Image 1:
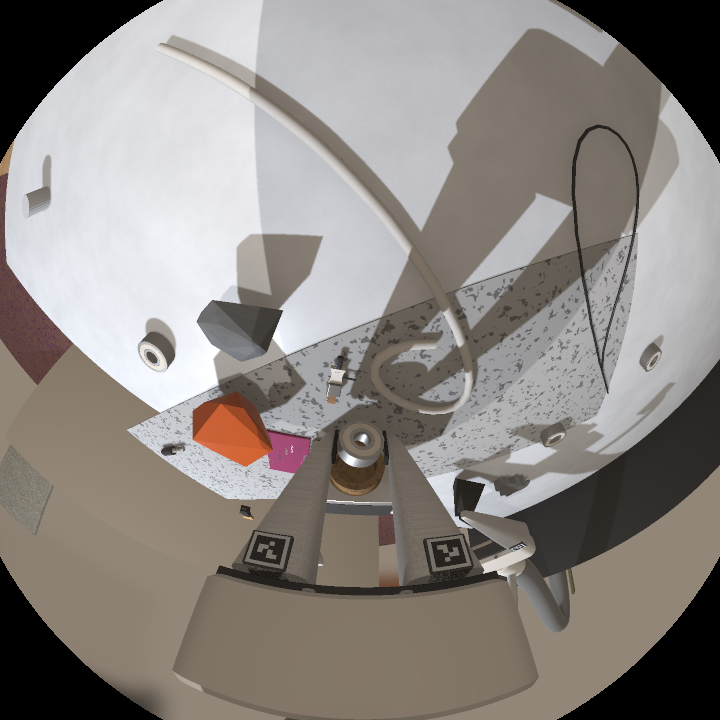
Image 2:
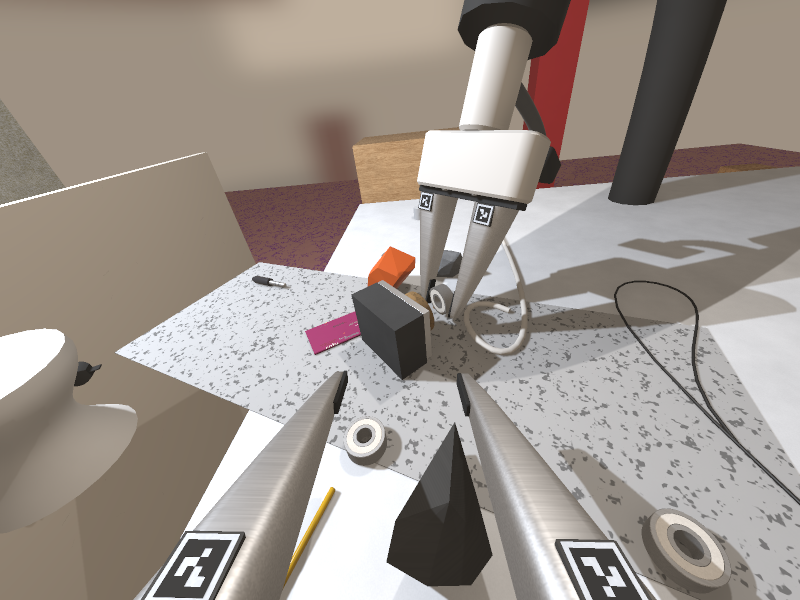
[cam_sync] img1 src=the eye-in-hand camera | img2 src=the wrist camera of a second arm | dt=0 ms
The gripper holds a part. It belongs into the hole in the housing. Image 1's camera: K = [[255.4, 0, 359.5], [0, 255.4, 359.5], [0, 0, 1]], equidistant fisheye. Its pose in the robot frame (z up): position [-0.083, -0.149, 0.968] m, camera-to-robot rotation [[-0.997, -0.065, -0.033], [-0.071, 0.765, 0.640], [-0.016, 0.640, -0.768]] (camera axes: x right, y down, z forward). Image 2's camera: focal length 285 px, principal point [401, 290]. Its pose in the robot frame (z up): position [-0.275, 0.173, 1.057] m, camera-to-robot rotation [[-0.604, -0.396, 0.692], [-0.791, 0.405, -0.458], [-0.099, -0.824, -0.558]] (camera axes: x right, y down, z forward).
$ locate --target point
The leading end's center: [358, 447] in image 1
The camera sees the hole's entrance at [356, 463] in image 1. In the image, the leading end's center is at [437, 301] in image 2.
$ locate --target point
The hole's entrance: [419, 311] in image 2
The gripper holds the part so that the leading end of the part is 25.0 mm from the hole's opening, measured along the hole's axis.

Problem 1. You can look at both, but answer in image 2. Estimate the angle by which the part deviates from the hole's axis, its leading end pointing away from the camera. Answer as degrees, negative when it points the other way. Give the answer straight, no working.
6
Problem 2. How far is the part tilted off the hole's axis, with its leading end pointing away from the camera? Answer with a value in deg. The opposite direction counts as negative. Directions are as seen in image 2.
6
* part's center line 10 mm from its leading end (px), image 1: [361, 440]
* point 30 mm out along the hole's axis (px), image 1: [359, 444]
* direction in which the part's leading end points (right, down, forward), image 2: [-0.87, 0.35, -0.35]
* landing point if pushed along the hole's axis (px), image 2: [419, 311]
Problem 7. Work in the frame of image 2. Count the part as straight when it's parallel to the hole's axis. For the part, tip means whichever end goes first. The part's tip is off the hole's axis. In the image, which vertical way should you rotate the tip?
Down
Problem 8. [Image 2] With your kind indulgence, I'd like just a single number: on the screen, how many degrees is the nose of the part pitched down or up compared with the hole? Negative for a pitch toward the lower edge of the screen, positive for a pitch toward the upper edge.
+6°
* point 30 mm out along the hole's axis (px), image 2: [440, 299]
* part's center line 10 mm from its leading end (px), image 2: [445, 297]
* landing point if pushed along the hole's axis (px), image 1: [356, 463]
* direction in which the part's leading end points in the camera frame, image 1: [-0.22, 0.74, 0.63]
